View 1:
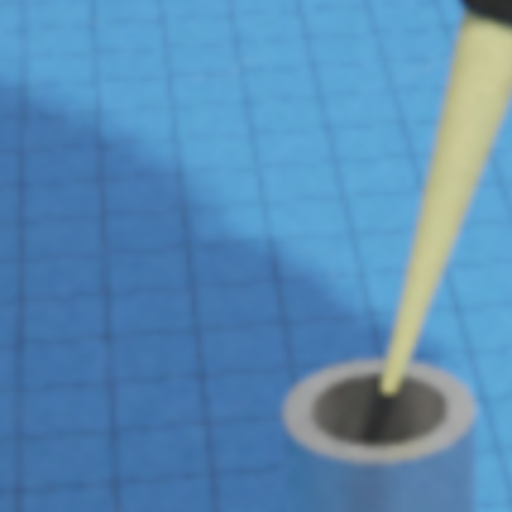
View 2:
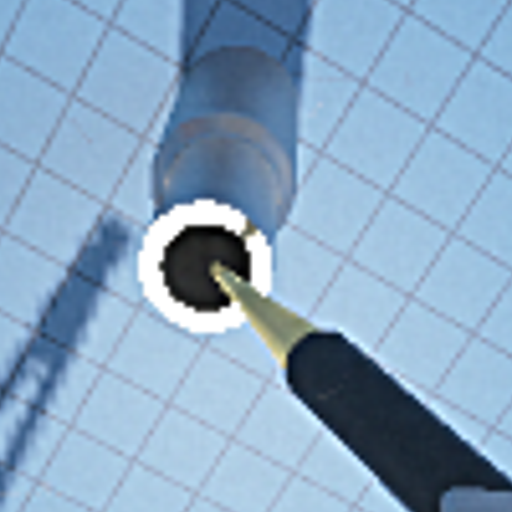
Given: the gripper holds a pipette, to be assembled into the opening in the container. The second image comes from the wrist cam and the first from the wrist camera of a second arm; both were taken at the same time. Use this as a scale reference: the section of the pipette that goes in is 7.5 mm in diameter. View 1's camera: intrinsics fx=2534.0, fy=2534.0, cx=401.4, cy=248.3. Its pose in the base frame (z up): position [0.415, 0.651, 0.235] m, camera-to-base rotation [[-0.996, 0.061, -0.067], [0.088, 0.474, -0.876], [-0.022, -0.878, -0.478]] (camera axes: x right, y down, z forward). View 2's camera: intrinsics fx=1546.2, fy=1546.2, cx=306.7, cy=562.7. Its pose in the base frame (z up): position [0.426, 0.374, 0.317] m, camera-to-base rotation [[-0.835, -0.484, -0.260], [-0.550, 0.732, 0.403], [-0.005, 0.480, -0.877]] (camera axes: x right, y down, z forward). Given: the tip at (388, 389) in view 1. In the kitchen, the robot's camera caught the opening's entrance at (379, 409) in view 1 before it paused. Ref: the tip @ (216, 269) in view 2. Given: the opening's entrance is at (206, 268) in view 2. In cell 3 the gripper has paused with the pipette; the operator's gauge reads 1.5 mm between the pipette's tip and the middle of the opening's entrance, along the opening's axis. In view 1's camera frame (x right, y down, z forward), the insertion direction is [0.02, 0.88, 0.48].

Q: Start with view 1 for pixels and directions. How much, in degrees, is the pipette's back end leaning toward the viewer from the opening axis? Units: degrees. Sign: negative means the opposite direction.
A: -13
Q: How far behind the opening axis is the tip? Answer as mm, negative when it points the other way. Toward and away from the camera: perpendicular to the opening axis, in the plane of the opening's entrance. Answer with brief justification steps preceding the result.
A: View 1: tip at (388, 389), opening at (379, 409)
View 2: tip at (216, 269), opening at (206, 268)
Let g be the gap along the axis, d the offset away from view 1's camera, and s the offset to the right in view 1
s ≈ 1.0 mm
In view 1 it looks 1.9 mm out along the axis: 0.85 g + 0.53 d = 1.9
In view 2 it looks -0.2 mm out along the axis: 0.31 g - 0.86 d + 0.39 s = -0.2
Solving: g = 1.5 mm, d = 1.2 mm
Final answer: +1.2
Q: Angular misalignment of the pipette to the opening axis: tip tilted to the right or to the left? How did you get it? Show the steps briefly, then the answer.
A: Tip at (388, 389)
30 mm back along its center line: (475, 102)
If it were straight, that would be at (380, 114)
The difference has a component of 96.4 px to the right
At about 10.62 px/mm, that's 96.4 / 10.62 = 9.1 mm
Its back end leans asin(9.1 / 30) = 18° that way, so its tip points to the left
Final answer: left
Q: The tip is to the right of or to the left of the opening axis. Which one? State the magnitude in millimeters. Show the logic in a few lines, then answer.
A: Tip at (388, 389), opening at (379, 409)
Gap along the axis ≈ 1.5 mm
Pushed straight in, it lands at (389, 402)
Its miss has a component of 9.8 px to the right
Scale that way ≈ 10.15 px/mm
Offset = 9.8 / 10.15 = 1.0 mm
Final answer: 1.0 mm right
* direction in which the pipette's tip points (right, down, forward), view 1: [-0.28, 0.93, 0.25]
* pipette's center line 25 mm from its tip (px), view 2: (278, 327)
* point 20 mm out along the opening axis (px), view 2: (197, 315)
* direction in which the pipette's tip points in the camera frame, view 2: [-0.37, -0.45, 0.81]
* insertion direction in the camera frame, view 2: [0.00, -0.48, 0.88]
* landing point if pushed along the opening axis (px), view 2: (216, 265)
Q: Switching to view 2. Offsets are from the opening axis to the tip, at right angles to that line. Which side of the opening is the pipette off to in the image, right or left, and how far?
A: Right, 1.4 mm
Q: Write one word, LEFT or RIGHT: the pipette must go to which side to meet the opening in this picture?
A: LEFT
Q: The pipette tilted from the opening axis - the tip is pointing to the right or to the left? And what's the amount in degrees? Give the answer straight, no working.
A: 21° left
